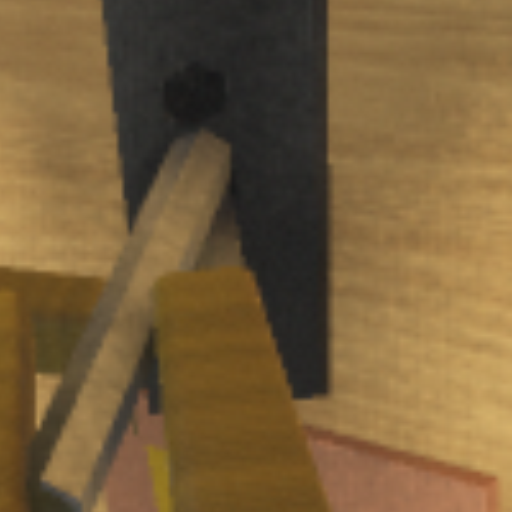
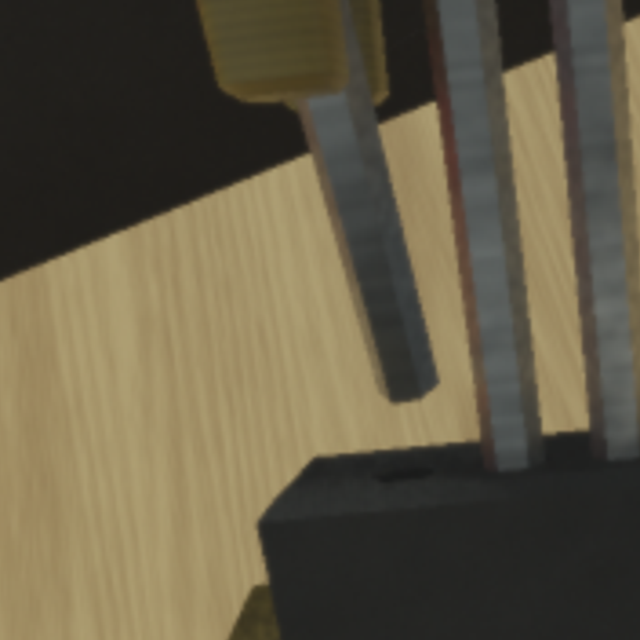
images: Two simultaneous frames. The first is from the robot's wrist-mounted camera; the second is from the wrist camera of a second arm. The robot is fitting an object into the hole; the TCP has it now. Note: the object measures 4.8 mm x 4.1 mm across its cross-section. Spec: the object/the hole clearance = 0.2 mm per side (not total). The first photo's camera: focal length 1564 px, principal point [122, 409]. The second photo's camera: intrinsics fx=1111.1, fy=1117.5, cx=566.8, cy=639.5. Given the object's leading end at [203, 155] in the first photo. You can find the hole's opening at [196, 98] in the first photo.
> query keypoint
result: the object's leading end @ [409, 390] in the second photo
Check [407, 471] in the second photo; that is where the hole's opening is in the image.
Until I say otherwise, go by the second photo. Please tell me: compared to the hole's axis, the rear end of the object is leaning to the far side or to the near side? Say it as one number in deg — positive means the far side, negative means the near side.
-17
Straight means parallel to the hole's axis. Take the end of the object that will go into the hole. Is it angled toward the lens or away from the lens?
Away from the lens
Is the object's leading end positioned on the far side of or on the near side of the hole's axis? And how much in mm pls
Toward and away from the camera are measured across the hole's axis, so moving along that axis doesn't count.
0 mm
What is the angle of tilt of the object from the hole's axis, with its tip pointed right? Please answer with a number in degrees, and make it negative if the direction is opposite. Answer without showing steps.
6
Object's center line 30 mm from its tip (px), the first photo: [86, 419]
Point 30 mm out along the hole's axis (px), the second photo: [337, 32]
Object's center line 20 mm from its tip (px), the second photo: [335, 107]
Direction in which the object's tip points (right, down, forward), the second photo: [0.14, 0.75, 0.64]
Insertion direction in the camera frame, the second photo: [0.10, 0.92, 0.38]
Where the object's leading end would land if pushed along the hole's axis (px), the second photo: [422, 470]
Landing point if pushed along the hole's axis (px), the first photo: [196, 111]
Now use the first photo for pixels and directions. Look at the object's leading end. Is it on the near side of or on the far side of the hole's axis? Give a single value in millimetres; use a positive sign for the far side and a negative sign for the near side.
1
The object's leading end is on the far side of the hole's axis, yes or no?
Yes
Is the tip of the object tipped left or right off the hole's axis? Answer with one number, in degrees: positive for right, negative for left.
17
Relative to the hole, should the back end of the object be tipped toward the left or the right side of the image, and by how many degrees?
Toward the right side, 17 degrees
